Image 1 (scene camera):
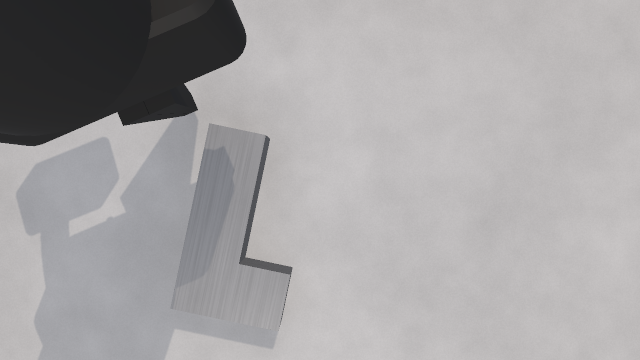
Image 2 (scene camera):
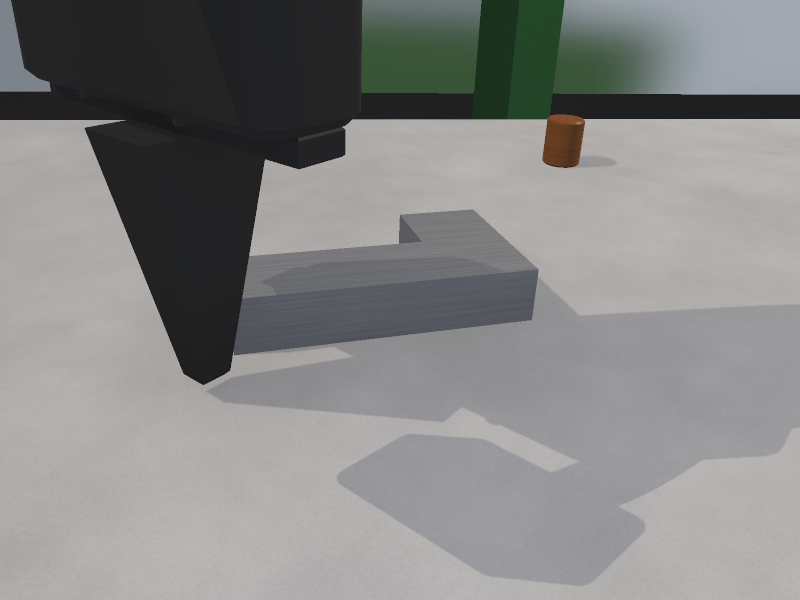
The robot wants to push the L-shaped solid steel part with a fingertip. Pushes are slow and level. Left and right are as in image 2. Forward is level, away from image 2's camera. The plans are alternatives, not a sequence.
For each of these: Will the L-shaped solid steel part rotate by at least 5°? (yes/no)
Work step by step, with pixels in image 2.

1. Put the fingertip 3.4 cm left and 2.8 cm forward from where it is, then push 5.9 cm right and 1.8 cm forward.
Center of mass: (396, 279)
Path: (115, 322) to (317, 301)
Looking along the push, its line passes 0.1 cm right of the center of mass.
That leaves almost no lever to turn it.
Answer: no

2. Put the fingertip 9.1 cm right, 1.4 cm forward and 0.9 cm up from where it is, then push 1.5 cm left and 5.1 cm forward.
Center of mass: (396, 279)
Path: (538, 332) to (470, 258)
Looking along the push, its line passes 2.7 cm right of the center of mass.
Pushing on the right turns it counterclockwise.
Answer: yes

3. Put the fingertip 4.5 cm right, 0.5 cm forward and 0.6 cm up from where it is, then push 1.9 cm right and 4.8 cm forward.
Center of mass: (396, 279)
Path: (373, 351) to (436, 277)
Looking along the push, its line passes 1.3 cm right of the center of mass.
Pushing on the right turns it counterclockwise.
Answer: yes
